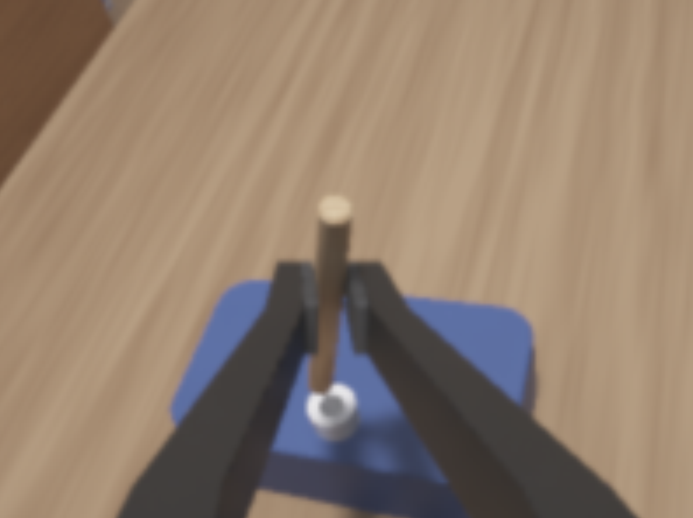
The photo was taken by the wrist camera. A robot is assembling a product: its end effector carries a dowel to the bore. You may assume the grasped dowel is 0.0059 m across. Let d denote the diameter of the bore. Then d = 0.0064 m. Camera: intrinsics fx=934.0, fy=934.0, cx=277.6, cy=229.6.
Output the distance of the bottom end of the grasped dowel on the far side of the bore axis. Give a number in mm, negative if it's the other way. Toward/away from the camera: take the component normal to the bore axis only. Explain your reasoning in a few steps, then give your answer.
Tip at (320, 385), bore at (331, 405)
Gap along the axis ≈ 12.1 mm
Pushed straight in, it lands at (330, 414)
Its miss has a component of 8.4 px towards the camera
Scale that way ≈ 3.53 px/mm
Offset = 8.4 / 3.53 = 2.4 mm
Answer: -2.4
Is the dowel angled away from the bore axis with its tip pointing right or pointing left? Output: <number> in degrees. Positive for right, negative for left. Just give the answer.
-10
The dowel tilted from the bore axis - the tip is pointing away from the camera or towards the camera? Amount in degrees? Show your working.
Tip at (320, 385)
50 mm back along its center line: (330, 269)
If it were straight, that would be at (266, 237)
The difference has a component of 43.8 px towards the camera
At about 3.84 px/mm, that's 43.8 / 3.84 = 11.4 mm
Its back end leans asin(11.4 / 50) = 13° that way, so its tip points away from the camera
Answer: 13° away
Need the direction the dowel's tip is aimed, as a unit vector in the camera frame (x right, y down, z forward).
[0.00, 0.56, 0.83]
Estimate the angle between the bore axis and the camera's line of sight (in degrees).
35
